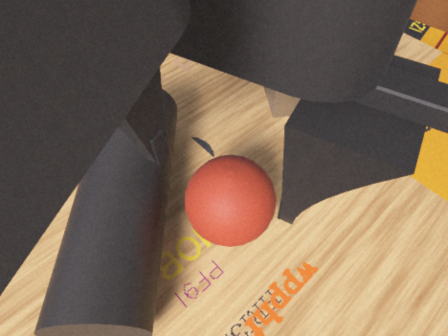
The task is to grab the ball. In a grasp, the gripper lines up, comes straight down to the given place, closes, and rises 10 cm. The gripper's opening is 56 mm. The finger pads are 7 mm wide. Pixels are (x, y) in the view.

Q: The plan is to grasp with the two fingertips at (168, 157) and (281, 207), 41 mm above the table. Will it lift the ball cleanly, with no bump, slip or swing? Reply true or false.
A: false
